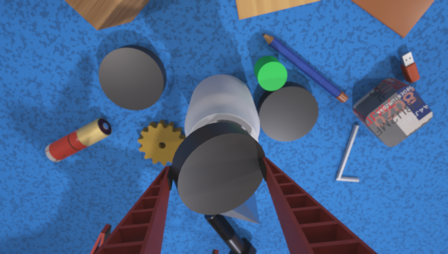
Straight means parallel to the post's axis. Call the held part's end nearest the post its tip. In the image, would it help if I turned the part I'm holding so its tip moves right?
Yes
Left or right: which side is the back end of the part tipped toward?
Right
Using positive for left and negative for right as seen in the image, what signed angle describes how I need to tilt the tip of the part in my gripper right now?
-22°
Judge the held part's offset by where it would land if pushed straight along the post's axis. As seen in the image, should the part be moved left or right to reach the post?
Right
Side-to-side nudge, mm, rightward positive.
5.7 mm
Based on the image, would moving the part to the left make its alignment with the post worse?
Yes
